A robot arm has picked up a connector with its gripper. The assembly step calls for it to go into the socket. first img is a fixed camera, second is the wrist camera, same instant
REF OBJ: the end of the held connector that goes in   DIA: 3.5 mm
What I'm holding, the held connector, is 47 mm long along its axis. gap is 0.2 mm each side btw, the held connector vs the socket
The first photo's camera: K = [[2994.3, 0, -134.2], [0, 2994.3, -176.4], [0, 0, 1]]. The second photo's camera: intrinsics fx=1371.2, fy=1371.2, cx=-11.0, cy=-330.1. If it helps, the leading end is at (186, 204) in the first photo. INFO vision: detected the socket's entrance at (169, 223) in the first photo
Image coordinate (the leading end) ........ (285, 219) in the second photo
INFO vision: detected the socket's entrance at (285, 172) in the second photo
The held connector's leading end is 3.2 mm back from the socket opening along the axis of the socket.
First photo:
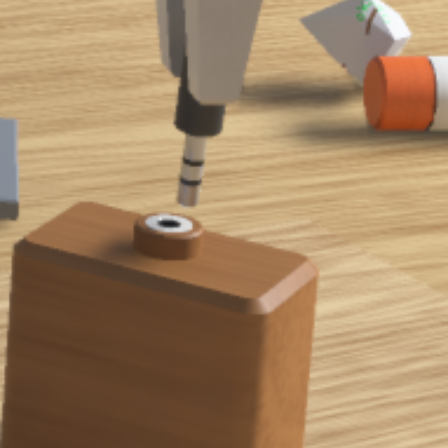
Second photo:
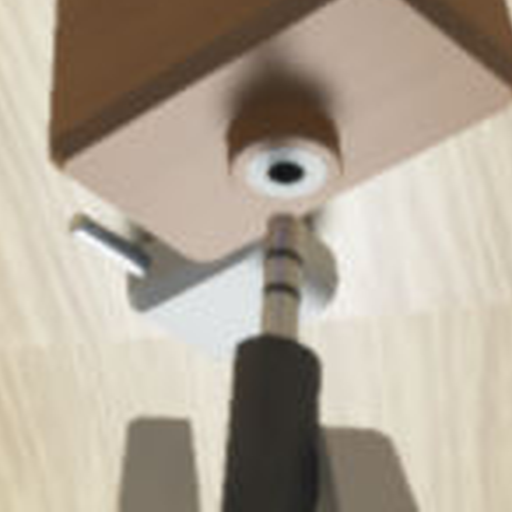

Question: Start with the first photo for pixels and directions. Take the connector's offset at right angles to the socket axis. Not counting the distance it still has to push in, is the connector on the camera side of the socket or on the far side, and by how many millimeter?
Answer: On the far side, 1 mm.
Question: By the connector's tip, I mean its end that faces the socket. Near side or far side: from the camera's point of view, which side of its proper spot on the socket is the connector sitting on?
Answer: Far side
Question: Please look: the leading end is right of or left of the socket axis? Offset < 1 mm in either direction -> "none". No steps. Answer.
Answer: right
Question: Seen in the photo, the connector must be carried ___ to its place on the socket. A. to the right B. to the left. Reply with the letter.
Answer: B
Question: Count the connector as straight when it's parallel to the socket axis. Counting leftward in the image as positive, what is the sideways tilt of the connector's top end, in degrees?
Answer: -3°
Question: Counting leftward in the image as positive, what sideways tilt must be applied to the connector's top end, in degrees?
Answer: 3°
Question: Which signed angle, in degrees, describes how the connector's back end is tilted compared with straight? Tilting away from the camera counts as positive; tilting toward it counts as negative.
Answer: -8°
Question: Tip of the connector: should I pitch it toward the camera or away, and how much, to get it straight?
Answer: Toward, 8°
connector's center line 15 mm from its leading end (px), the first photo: (198, 120)
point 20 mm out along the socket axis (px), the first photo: (178, 104)
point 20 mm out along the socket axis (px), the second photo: (308, 376)
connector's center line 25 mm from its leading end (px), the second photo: (269, 490)
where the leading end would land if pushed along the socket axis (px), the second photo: (282, 190)
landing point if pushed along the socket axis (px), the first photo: (185, 223)
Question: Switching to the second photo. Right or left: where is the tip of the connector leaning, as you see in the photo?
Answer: right
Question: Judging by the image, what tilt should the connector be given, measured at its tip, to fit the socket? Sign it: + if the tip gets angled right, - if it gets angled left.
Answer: -8°
